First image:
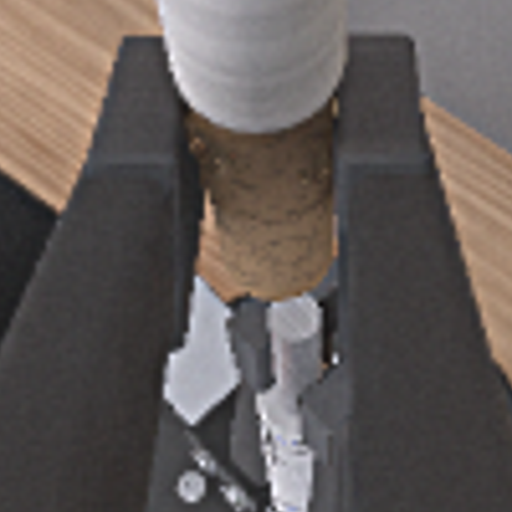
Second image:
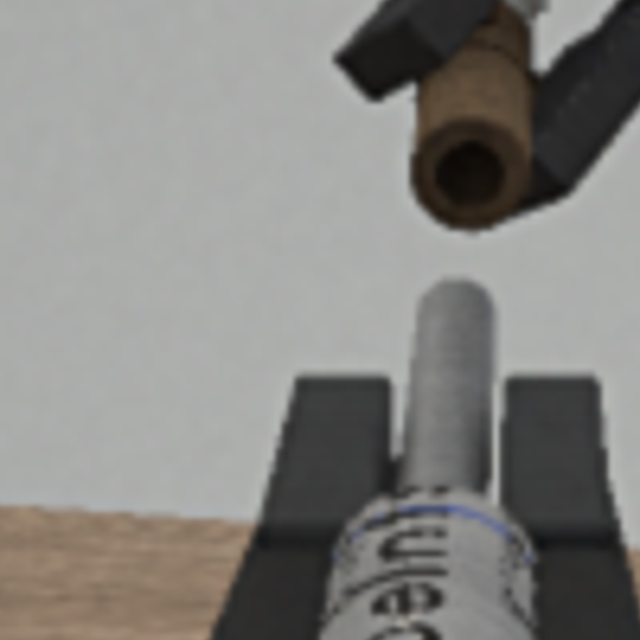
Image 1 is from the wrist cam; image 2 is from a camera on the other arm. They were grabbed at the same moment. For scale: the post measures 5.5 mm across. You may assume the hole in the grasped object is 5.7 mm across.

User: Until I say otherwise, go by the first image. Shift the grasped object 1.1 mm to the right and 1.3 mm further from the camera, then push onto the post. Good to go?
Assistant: Yes. It's already straight, so go ahead.
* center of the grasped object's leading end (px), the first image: (278,248)
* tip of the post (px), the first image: (294,316)
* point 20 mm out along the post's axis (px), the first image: (291,257)
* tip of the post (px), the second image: (456,314)
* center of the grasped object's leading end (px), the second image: (469,175)
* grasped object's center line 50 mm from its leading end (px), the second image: (479,29)
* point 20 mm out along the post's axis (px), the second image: (464,222)
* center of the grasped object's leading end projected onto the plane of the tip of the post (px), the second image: (460,292)
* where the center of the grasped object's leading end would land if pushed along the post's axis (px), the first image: (284,328)
